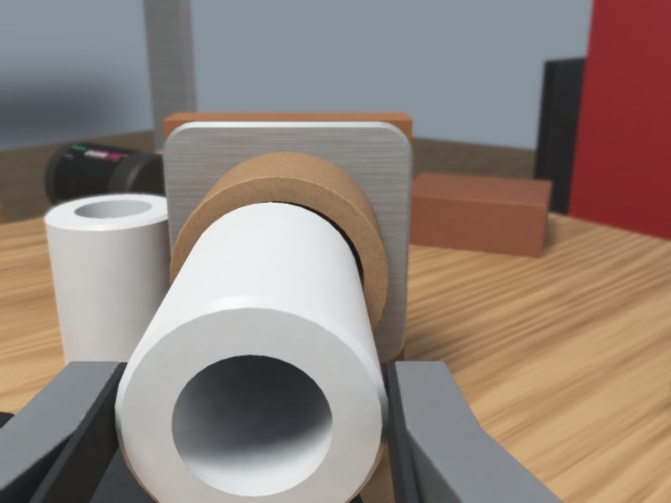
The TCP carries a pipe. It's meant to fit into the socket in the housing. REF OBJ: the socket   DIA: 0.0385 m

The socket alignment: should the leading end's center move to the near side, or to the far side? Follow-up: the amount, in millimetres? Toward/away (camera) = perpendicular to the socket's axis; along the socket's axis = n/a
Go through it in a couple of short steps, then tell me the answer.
Leading end at (272, 287), socket at (279, 283)
Gap along the axis ≈ 4.4 mm
Pushed straight in, it lands at (274, 280)
Its miss has a component of 2.2 px to the near side
Scale that way ≈ 4.13 px/mm
Offset = 2.2 / 4.13 = 0.5 mm
Answer: 0.5 mm to the far side
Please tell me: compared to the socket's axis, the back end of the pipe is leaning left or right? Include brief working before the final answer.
Leading end at (272, 287)
50 mm back along its center line: (256, 403)
If it were straight, that would be at (242, 410)
The difference has a component of 11.9 px right
At about 6.77 px/mm, that's 11.9 / 6.77 = 1.8 mm
Its back end leans asin(1.8 / 50) = 2° that way, so its leading end points left
Answer: Right
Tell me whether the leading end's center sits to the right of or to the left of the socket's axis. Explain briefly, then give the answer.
Leading end at (272, 287), socket at (279, 283)
Gap along the axis ≈ 4.4 mm
Pushed straight in, it lands at (274, 280)
Its miss has a component of 5.8 px left
Scale that way ≈ 4.44 px/mm
Offset = 5.8 / 4.44 = 1.3 mm
Answer: Left
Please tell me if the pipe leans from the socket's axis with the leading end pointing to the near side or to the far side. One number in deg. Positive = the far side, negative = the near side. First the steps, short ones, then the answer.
Leading end at (272, 287)
50 mm back along its center line: (256, 403)
If it were straight, that would be at (242, 410)
The difference has a component of 9.6 px to the near side
At about 5.9 px/mm, that's 9.6 / 5.9 = 1.6 mm
Its back end leans asin(1.6 / 50) = 2° that way, so its leading end points to the far side
Answer: 2
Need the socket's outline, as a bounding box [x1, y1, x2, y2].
[194, 202, 363, 359]
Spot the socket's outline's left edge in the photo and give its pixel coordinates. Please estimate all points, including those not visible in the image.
(195, 264)
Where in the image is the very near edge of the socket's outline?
(298, 203)
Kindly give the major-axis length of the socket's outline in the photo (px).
170
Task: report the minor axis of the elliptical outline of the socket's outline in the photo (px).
157
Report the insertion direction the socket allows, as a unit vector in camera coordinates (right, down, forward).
[0.00, -0.31, 0.95]
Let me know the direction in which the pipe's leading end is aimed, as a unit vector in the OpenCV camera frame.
[-0.04, -0.29, 0.96]
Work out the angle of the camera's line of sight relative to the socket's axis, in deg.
22
